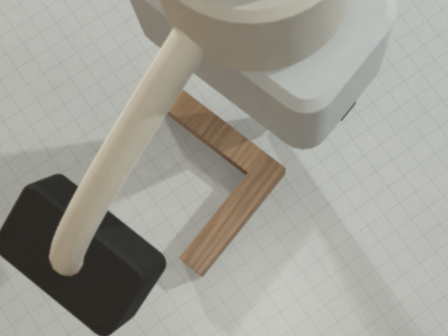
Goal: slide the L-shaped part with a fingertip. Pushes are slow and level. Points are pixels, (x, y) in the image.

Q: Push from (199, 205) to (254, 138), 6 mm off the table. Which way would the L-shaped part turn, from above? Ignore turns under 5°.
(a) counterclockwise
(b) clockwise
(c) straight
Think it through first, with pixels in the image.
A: In the image, it goes mostly up.
The center of mass is at (223, 174).
The push's line passes through the center of mass.
Pushing up, through the center of mass, slides it with almost no turn.
Answer: c
